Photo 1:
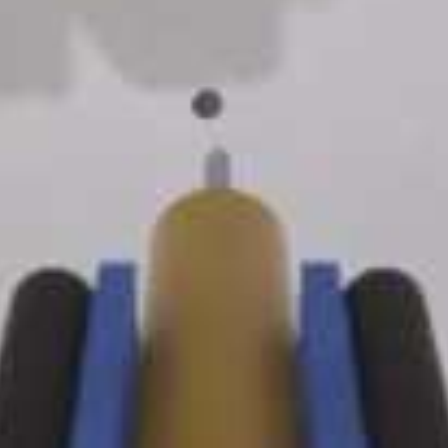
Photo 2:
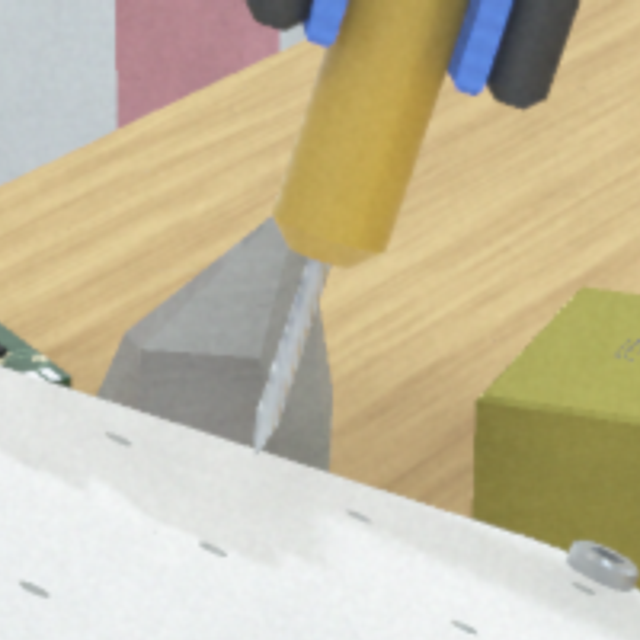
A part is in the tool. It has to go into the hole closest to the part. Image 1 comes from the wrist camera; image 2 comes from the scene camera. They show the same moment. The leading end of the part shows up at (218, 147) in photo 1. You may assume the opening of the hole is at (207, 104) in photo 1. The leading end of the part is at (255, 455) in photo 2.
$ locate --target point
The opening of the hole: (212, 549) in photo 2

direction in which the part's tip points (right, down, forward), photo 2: [-0.31, 0.90, 0.30]
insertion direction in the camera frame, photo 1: [-0.10, -0.42, 0.90]
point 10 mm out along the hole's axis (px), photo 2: (263, 435)
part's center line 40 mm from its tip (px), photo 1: (218, 426)
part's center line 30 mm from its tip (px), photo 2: (378, 84)
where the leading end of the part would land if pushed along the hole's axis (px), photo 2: (213, 549)
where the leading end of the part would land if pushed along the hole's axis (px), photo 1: (208, 104)
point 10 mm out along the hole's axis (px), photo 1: (219, 157)
